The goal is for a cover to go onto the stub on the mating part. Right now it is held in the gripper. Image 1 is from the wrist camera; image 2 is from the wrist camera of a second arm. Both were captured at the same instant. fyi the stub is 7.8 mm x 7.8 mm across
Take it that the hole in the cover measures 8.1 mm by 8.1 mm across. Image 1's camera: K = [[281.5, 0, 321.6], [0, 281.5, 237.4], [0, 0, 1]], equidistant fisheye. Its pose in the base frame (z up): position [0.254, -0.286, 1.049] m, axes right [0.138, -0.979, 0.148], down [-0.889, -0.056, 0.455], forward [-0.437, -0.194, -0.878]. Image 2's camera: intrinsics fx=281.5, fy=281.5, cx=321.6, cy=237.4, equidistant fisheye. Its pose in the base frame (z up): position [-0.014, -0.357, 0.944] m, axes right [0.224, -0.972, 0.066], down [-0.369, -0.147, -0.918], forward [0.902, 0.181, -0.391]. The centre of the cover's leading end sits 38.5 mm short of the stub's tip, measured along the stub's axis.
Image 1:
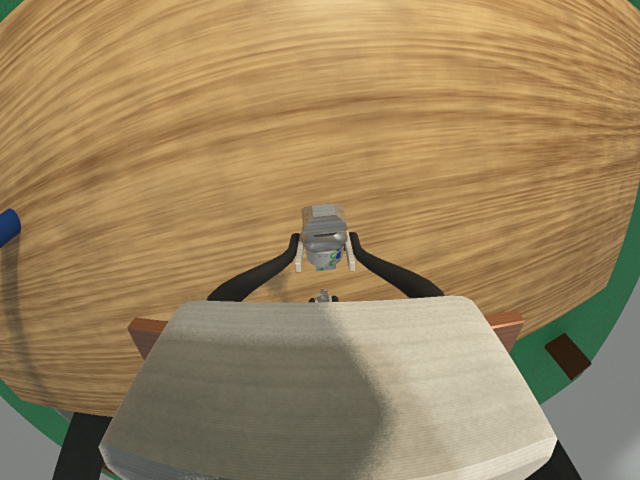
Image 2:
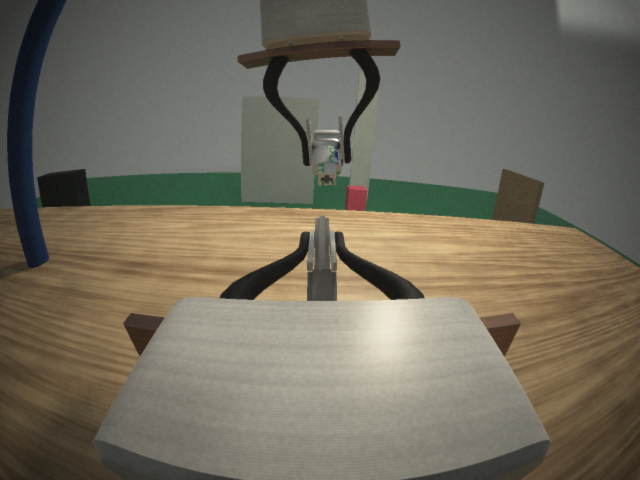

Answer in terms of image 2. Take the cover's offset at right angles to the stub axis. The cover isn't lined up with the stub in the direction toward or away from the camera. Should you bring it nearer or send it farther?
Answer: Nearer

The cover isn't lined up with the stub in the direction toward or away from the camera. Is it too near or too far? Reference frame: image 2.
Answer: Too far

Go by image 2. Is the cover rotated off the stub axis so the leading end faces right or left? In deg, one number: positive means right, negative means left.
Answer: -0.5
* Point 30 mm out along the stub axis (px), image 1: (321, 278)
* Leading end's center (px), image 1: (324, 261)

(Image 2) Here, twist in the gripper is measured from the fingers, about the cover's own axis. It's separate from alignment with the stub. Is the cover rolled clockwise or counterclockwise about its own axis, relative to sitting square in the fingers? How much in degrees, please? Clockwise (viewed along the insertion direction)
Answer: Counterclockwise, 5.9°
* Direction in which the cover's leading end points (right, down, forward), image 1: [0.02, 0.48, 0.88]
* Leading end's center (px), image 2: (326, 179)
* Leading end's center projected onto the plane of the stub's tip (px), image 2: (327, 226)

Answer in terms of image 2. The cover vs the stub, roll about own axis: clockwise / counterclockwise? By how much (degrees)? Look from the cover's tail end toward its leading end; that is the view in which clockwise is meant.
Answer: 0.0°
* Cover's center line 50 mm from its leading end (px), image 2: (326, 135)
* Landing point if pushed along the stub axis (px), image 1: (325, 282)
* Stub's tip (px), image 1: (322, 292)
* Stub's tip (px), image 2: (322, 218)
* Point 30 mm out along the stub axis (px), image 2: (322, 180)
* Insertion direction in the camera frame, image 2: [0.00, 0.84, -0.55]

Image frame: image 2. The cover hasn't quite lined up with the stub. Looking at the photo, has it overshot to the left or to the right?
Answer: It has overshot to the right.

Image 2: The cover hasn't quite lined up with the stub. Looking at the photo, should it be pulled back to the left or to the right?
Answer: It should be pulled back to the left.

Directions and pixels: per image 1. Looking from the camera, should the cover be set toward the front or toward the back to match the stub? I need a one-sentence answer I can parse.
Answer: It should be set toward the front.

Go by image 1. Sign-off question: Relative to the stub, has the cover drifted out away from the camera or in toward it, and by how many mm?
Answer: Out away from the camera, 7.8 mm

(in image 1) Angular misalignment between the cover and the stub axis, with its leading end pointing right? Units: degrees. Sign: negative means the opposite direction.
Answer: -0.5
